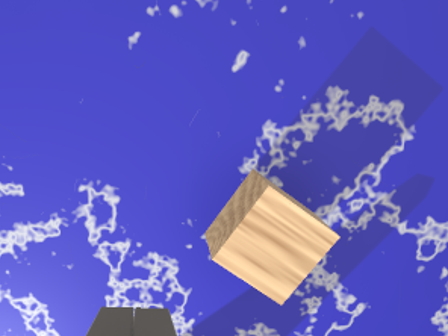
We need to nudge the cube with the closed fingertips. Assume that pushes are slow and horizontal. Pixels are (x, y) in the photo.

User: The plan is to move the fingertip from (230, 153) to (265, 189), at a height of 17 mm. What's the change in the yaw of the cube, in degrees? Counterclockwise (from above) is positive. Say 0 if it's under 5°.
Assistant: -29
